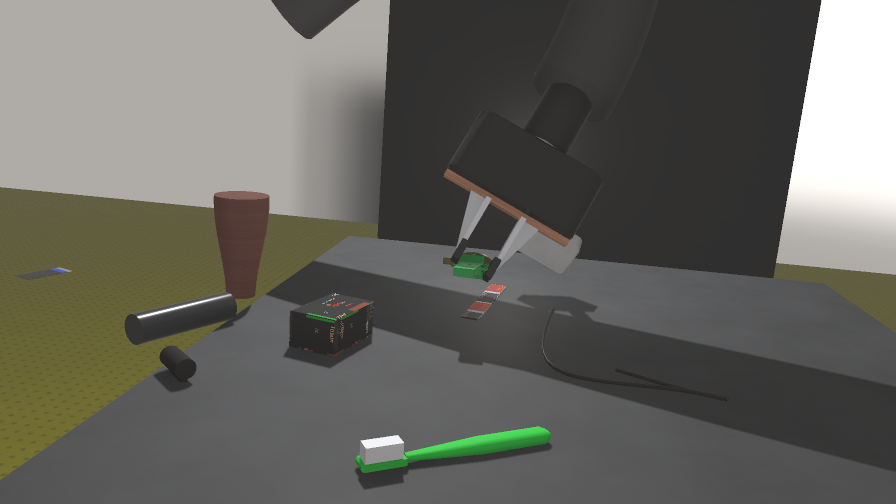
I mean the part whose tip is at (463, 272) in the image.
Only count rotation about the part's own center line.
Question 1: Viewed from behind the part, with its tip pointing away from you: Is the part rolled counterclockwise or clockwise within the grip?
clockwise
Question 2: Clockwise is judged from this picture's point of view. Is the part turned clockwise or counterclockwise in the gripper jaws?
counterclockwise
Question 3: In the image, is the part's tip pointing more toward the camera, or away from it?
toward
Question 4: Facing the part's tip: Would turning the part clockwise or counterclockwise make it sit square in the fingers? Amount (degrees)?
25° clockwise
